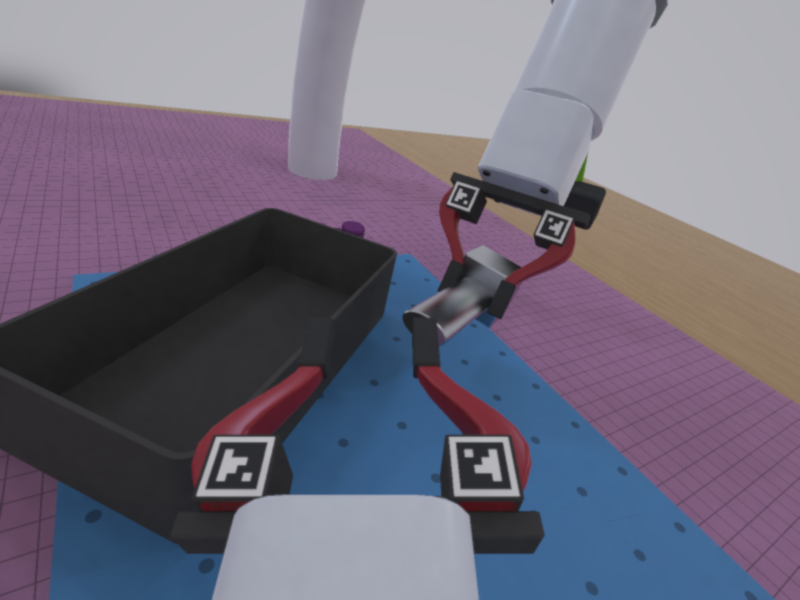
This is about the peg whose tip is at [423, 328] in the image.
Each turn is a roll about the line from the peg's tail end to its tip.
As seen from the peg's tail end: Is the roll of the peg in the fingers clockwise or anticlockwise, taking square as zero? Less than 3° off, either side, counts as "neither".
Anticlockwise
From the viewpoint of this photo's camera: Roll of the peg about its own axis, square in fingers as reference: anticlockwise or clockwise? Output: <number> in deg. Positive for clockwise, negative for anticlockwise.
+8.9
